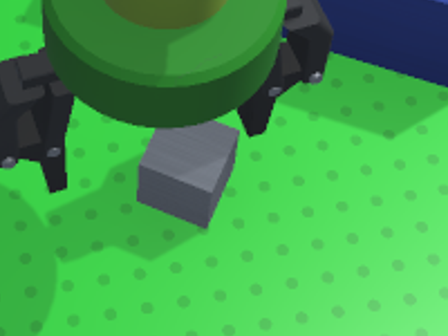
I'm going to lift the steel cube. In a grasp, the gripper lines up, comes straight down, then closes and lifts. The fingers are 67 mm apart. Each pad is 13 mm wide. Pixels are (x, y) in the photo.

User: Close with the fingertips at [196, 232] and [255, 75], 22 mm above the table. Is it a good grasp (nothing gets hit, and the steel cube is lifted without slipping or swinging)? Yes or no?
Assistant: Yes
